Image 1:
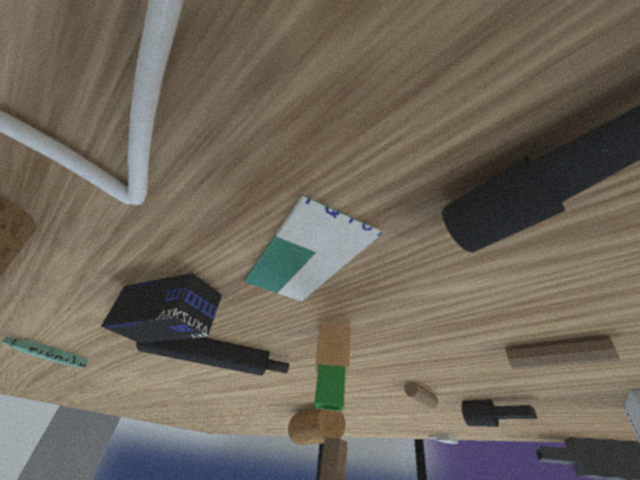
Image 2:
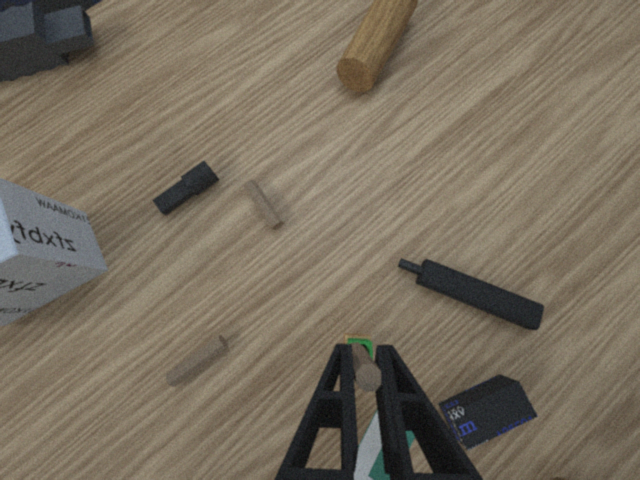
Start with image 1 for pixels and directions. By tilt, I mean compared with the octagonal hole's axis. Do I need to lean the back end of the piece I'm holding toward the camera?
No.

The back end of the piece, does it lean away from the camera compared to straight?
No

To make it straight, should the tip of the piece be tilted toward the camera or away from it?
The tip should be tilted 5.9° toward the camera.

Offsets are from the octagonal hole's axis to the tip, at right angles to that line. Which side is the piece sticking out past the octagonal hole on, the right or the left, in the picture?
right

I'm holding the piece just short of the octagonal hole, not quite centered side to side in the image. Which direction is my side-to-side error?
Rightward.

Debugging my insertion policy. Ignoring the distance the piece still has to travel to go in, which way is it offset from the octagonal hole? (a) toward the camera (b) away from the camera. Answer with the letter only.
b
